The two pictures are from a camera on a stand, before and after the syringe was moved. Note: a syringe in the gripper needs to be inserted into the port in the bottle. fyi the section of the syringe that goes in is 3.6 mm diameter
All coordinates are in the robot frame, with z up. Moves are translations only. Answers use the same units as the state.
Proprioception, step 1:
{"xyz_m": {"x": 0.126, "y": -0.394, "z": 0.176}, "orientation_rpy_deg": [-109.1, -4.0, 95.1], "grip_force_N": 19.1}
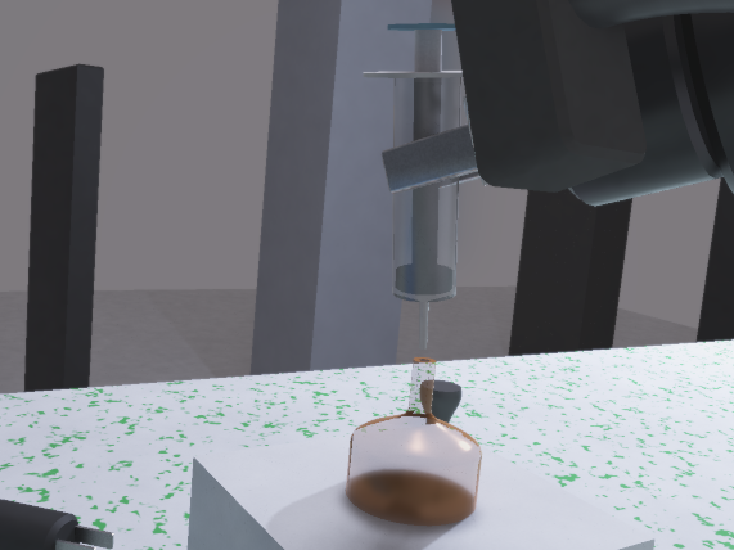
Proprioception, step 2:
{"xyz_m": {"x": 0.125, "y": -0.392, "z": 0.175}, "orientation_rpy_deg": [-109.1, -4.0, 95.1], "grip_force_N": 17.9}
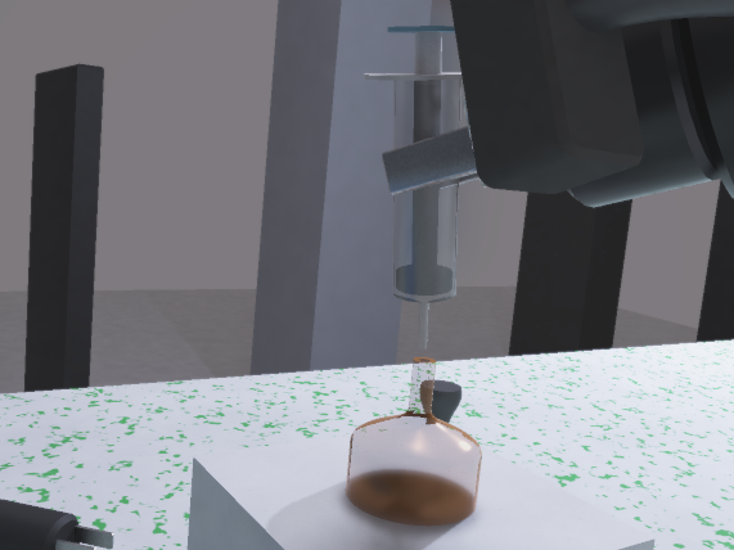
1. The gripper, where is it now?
{"x": 0.125, "y": -0.392, "z": 0.175}
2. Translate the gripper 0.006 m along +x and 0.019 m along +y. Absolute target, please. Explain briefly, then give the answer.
Now at {"x": 0.125, "y": -0.392, "z": 0.175}
Move by {"x": 0.006, "y": 0.019, "z": 0.000}
x: 0.125 + 0.006 = 0.131
y: -0.392 + 0.019 = -0.373
z: 0.175 + 0.000 = 0.175
=> {"x": 0.131, "y": -0.373, "z": 0.175}
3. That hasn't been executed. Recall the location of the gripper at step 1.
{"x": 0.126, "y": -0.394, "z": 0.176}
